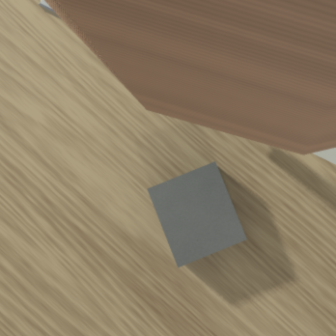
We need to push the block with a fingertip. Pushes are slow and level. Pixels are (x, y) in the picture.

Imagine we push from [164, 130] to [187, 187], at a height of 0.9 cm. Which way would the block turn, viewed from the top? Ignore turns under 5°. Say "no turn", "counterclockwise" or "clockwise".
no turn
